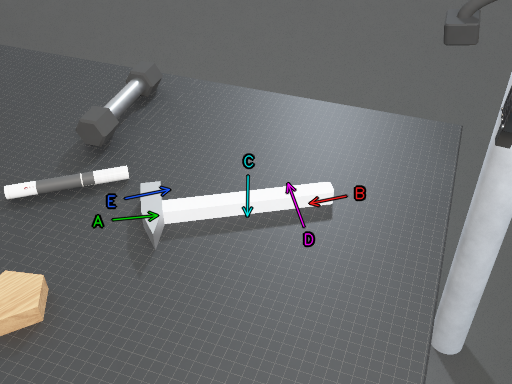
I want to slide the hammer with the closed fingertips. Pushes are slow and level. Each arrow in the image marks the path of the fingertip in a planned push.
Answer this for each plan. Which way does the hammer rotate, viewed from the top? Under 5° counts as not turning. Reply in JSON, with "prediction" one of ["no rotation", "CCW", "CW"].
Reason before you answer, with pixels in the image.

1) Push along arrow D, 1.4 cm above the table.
Center of mass: [165, 208]
Path: [303, 226] to [288, 183]
Looking along the push, its line passes 14.3 cm right of the center of mass.
Pushing on the right turns it counterclockwise.
Answer: {"prediction": "CCW"}
